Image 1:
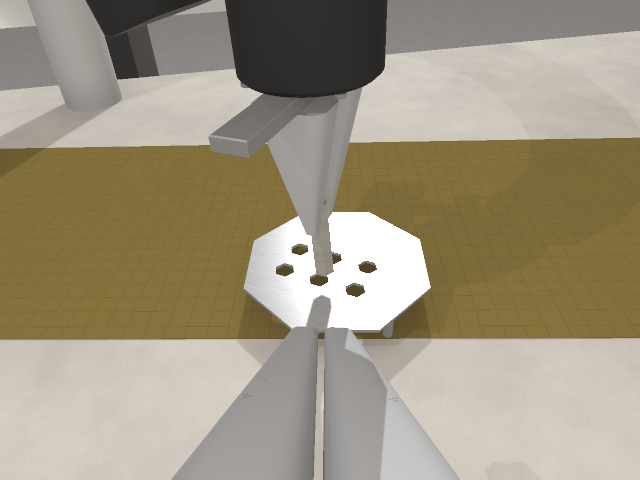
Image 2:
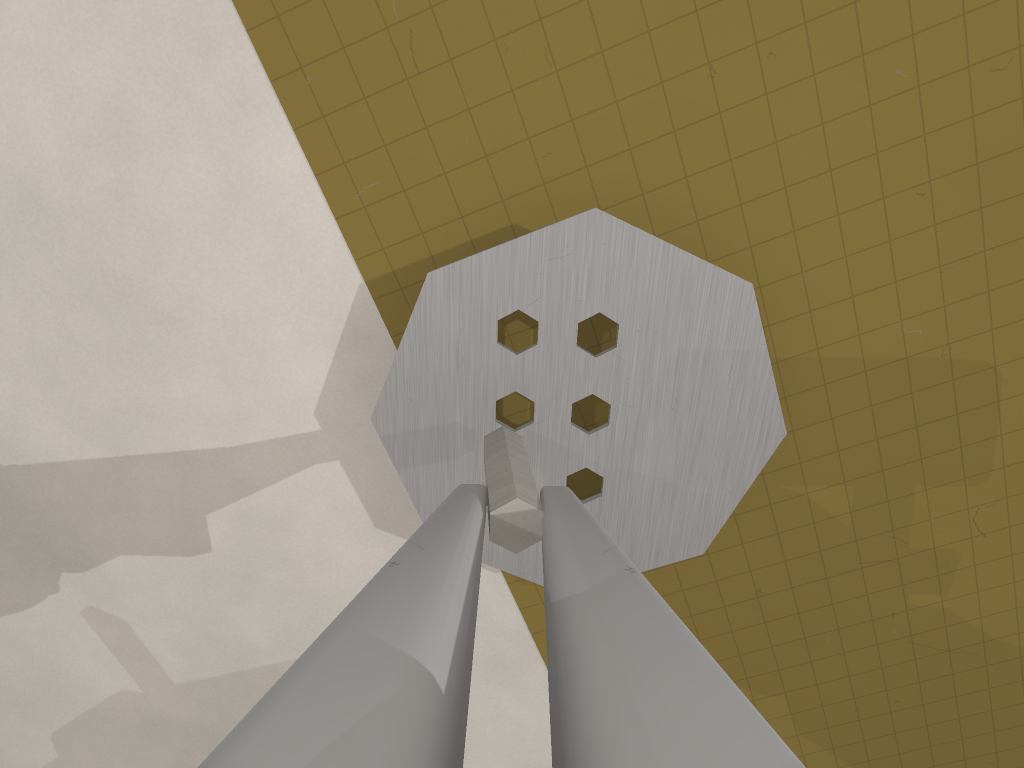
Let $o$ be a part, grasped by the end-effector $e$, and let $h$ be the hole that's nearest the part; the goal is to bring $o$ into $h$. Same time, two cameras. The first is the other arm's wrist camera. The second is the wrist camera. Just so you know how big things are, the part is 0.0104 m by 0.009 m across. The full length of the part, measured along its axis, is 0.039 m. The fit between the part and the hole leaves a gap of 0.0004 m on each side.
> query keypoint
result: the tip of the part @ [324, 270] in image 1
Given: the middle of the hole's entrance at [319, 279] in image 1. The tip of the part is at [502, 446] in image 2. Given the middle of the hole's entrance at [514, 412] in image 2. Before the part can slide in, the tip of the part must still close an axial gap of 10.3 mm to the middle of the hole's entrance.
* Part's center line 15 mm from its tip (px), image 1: [321, 245]
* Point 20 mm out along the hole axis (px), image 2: [514, 447]
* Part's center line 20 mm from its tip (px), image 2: [508, 480]
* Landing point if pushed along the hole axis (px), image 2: [503, 428]
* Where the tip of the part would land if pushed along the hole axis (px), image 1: [325, 284]
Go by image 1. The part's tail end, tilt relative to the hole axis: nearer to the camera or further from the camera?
Further
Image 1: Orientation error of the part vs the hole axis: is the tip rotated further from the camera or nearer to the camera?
Nearer
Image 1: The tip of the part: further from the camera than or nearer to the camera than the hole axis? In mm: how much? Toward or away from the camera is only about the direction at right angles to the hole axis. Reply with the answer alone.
Nearer, 4.4 mm
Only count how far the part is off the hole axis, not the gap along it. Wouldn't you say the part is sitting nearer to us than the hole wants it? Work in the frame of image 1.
Yes
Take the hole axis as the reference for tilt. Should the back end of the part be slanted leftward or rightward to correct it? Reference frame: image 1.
It should be slanted rightward.
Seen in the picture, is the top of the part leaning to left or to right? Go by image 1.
left
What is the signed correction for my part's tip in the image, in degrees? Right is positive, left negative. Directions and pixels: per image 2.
5°
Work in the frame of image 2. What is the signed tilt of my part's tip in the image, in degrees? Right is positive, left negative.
-5°
